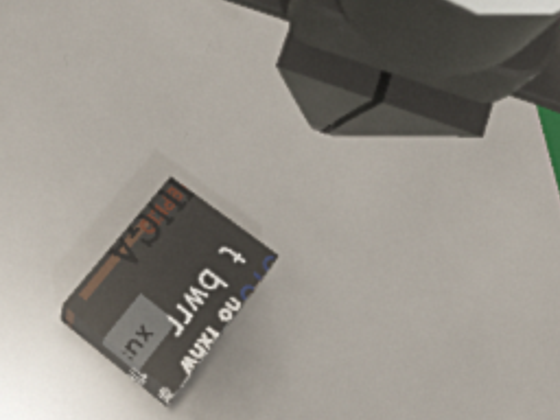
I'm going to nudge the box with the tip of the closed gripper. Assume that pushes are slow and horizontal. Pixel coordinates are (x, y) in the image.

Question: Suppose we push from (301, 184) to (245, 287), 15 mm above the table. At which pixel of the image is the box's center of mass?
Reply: (168, 288)

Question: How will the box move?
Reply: It slides, and turns clockwise by about 20° (seen from above).
